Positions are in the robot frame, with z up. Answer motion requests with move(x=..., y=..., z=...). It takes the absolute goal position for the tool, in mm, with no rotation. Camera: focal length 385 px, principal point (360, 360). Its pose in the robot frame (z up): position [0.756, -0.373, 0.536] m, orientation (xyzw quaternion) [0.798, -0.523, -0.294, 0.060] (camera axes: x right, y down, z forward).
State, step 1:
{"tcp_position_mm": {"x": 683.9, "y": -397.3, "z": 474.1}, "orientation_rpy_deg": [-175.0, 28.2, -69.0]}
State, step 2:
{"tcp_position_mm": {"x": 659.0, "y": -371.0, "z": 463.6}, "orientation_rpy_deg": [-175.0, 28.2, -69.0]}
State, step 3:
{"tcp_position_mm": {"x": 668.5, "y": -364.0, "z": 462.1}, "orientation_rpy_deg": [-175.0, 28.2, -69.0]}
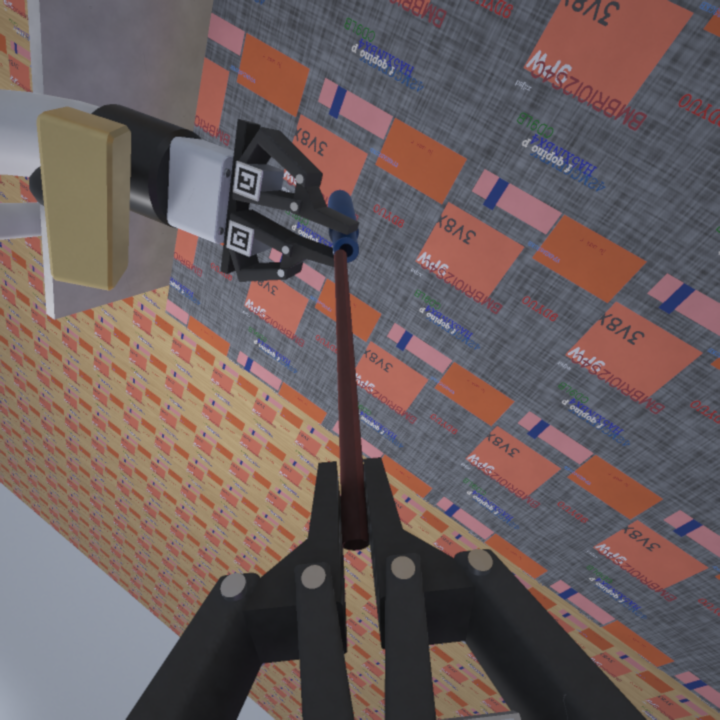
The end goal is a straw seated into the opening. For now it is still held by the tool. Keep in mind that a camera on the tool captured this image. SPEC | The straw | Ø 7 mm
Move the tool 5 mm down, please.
move(x=668.5, y=-364.0, z=457.1)
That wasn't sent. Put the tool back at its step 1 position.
move(x=683.9, y=-397.3, z=474.1)
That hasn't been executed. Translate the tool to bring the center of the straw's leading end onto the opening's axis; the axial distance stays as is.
move(x=668.9, y=-367.2, z=460.3)
